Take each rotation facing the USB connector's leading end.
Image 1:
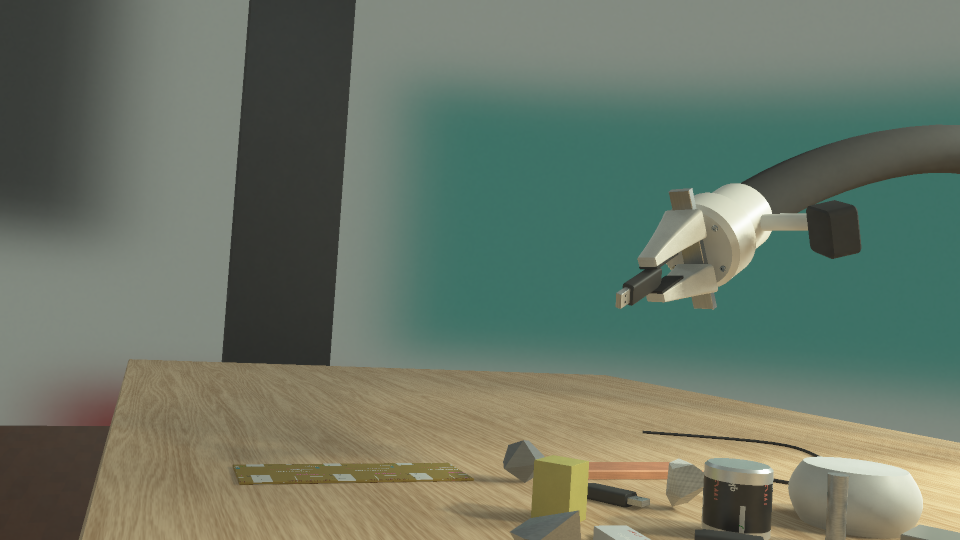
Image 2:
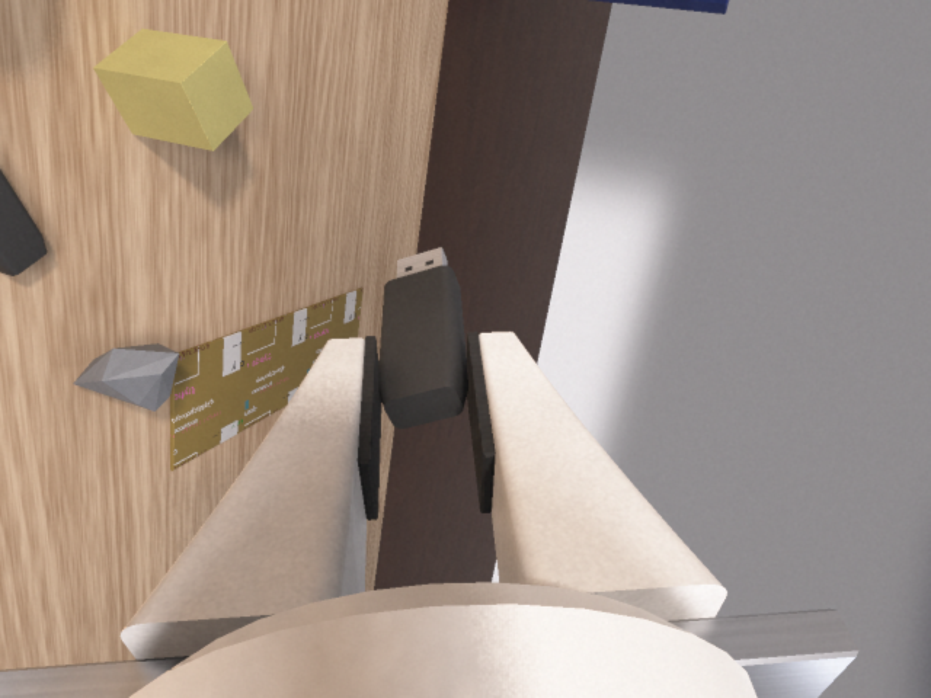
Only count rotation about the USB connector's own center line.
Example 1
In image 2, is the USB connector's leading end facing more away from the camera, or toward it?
away
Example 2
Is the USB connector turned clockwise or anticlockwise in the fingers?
clockwise
